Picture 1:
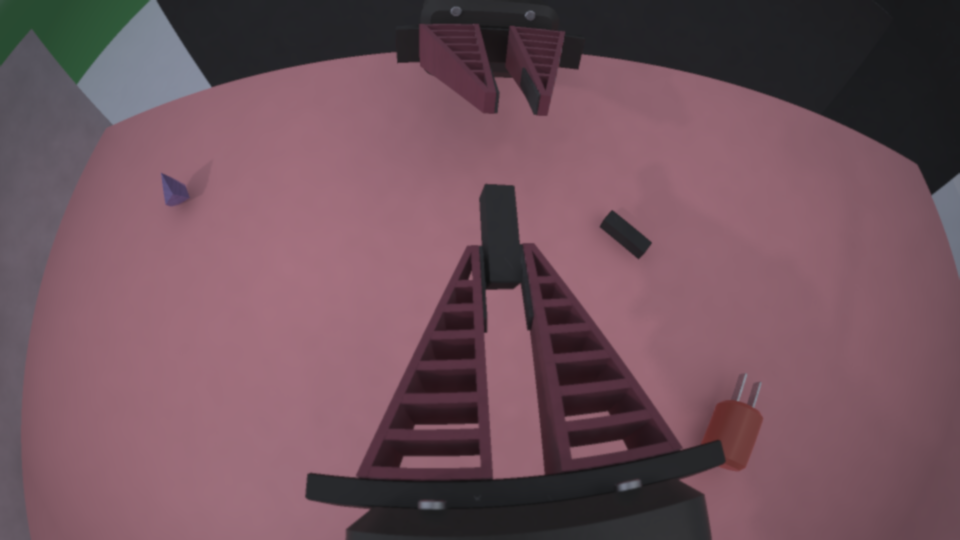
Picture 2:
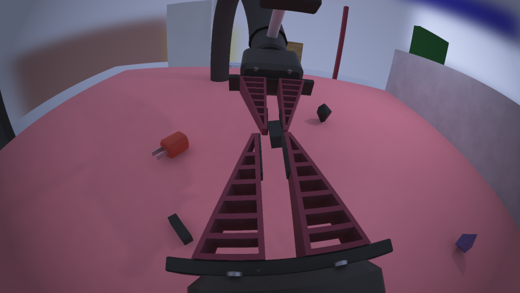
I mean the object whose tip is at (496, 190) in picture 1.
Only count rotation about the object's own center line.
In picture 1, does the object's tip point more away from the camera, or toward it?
Away
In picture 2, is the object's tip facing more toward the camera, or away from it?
Toward
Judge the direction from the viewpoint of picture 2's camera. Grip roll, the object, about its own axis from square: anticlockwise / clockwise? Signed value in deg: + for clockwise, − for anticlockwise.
-10
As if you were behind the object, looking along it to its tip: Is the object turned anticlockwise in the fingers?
No
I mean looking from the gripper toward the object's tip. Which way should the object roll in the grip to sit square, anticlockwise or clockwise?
Anticlockwise
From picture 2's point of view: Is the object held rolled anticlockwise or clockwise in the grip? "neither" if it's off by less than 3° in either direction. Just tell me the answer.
Anticlockwise
